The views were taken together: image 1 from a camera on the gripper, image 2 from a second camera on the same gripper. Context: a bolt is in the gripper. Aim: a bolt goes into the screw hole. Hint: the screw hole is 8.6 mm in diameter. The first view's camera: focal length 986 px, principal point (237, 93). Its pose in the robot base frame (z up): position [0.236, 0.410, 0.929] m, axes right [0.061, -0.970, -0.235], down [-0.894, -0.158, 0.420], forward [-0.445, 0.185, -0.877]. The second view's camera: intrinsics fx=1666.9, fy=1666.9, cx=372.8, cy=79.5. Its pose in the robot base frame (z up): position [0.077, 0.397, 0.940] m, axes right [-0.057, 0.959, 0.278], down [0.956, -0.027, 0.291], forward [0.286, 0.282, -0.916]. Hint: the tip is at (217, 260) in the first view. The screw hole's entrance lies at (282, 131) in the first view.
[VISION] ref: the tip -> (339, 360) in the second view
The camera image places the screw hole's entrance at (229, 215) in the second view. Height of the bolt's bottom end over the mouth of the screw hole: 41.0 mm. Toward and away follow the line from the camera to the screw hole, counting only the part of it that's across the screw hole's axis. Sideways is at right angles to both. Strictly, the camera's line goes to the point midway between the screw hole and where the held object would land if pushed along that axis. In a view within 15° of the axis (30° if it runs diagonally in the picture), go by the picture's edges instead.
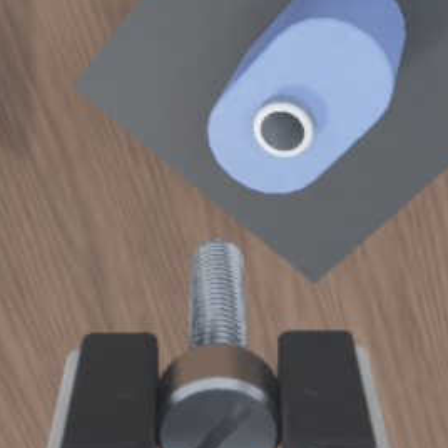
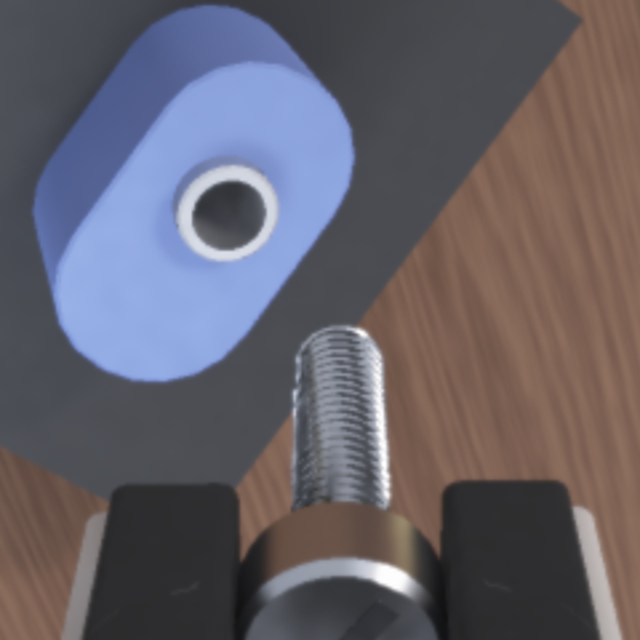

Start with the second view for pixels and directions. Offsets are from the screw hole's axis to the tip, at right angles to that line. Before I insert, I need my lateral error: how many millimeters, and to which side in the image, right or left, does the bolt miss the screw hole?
2.5 mm, right

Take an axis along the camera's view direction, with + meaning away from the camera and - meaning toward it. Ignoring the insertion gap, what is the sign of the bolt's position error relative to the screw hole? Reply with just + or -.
-

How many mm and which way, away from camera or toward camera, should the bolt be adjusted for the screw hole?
0.7 mm away from the camera.

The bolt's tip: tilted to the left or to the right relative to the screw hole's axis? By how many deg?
Right, 15°

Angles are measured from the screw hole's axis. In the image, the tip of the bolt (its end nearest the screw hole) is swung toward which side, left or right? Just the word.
right

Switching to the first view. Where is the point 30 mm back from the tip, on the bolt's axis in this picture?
(218, 386)

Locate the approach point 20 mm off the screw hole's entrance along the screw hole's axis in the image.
(259, 184)

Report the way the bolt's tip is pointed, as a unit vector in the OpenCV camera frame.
[-0.02, -0.37, 0.93]

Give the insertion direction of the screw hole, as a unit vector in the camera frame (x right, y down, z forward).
[0.24, -0.42, 0.88]

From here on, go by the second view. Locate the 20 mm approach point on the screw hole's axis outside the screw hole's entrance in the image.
(268, 286)

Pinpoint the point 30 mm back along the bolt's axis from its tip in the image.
(340, 572)

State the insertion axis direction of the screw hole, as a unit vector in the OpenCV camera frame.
[-0.28, -0.29, 0.92]

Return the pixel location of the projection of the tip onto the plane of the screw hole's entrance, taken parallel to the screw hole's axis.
(245, 199)

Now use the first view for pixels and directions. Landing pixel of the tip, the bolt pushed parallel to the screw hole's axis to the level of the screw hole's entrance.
(272, 138)

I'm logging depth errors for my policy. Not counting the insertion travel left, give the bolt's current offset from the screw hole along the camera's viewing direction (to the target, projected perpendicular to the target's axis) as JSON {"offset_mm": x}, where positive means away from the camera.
{"offset_mm": 2.3}

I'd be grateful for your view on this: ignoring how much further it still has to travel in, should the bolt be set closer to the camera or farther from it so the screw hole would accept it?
closer
